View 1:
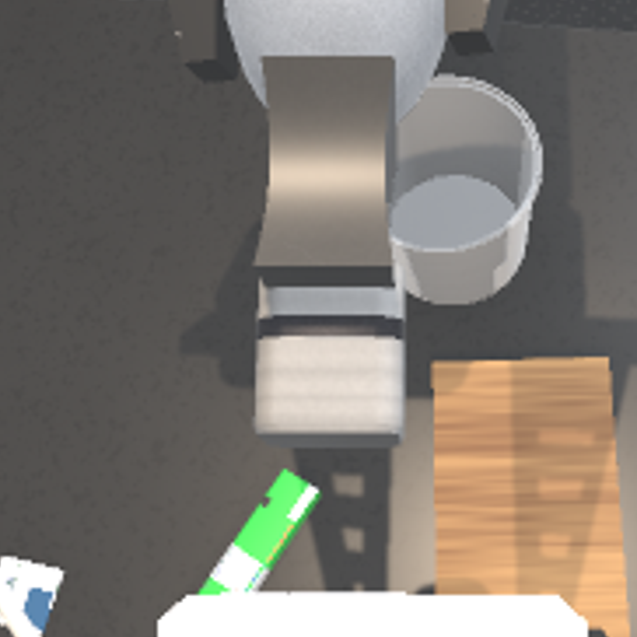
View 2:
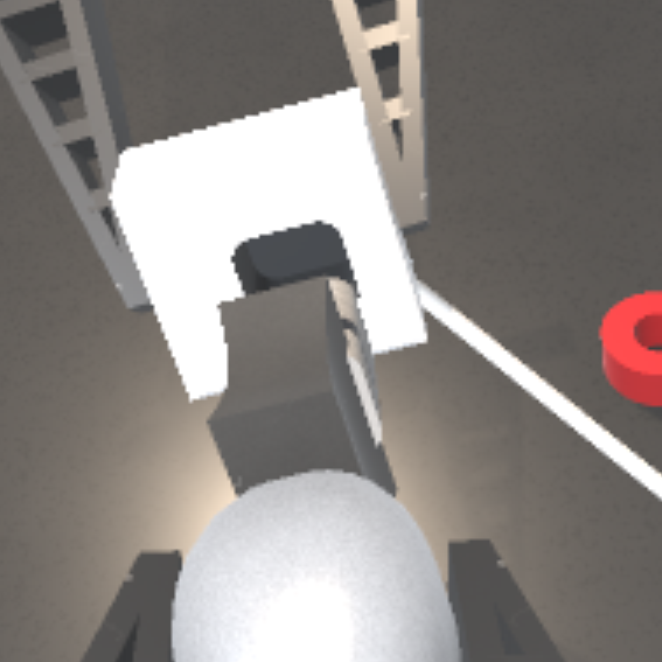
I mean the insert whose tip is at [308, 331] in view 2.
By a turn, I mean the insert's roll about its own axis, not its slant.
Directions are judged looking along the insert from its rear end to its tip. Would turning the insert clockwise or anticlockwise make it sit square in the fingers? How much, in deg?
14.5° clockwise
